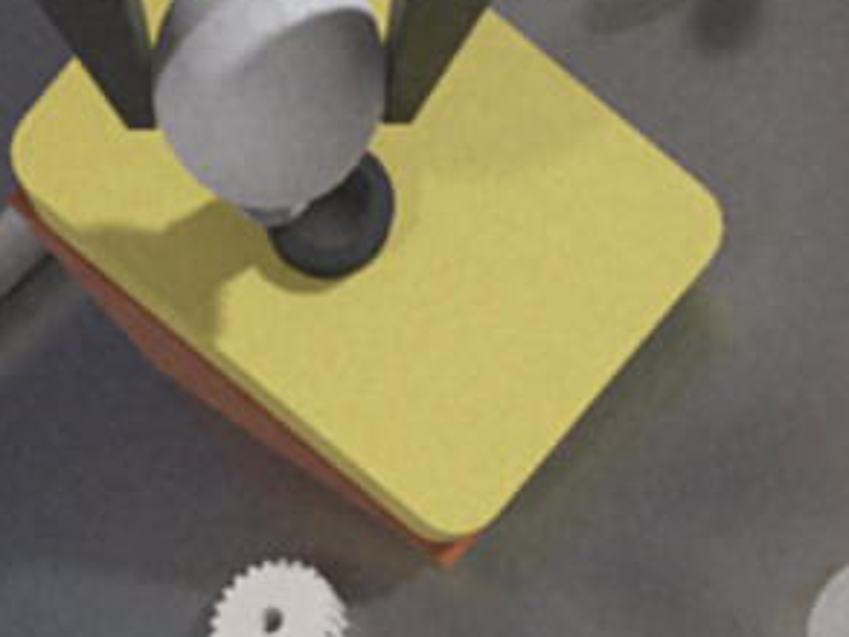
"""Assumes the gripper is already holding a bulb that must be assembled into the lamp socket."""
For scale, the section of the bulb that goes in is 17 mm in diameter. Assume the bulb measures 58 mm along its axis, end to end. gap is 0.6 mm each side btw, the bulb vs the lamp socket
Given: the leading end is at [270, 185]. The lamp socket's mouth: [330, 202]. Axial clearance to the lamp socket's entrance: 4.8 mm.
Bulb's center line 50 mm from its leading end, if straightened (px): [267, 43]
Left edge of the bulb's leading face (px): [231, 184]
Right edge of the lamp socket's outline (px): [374, 205]
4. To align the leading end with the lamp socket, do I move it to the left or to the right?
Right
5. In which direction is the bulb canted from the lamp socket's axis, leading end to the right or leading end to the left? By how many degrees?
0°
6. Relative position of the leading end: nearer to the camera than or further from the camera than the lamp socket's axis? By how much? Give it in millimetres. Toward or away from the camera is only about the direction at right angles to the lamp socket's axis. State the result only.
Further, 1 mm
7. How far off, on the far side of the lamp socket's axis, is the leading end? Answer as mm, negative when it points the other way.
+1
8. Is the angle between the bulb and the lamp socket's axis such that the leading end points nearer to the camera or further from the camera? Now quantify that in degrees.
0°
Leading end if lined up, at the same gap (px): [331, 192]
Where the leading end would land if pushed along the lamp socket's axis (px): [270, 196]
